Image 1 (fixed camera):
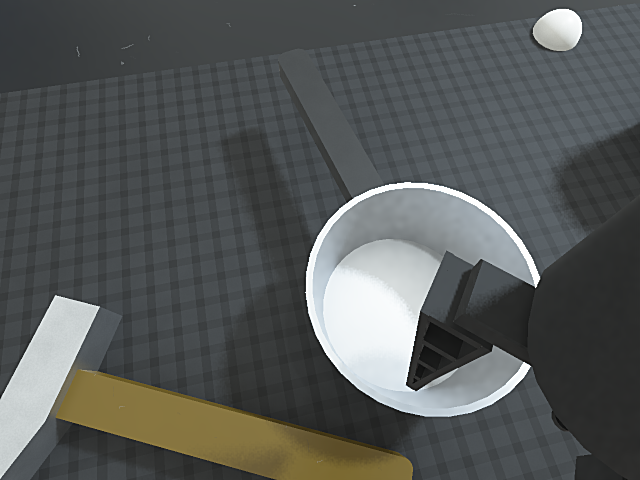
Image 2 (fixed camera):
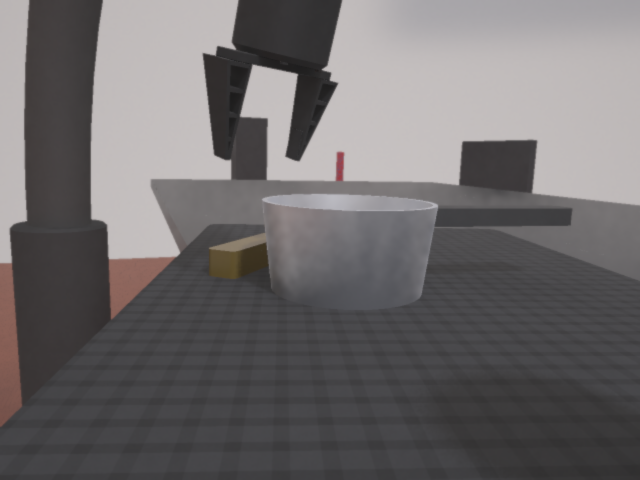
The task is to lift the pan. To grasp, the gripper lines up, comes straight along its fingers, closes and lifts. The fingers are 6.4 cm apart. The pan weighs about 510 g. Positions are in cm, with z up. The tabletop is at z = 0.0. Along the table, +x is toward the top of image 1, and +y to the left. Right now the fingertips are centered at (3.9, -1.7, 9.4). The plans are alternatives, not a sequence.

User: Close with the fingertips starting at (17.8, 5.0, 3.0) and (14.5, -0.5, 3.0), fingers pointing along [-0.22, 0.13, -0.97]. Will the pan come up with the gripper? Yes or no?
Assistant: No

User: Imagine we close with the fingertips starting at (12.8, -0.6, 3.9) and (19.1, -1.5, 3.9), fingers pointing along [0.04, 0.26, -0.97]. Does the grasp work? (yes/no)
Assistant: yes

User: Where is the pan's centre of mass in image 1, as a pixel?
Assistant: (400, 289)

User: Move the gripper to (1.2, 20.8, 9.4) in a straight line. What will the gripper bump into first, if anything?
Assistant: Nothing

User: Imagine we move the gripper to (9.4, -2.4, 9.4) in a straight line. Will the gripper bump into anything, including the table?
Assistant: No.
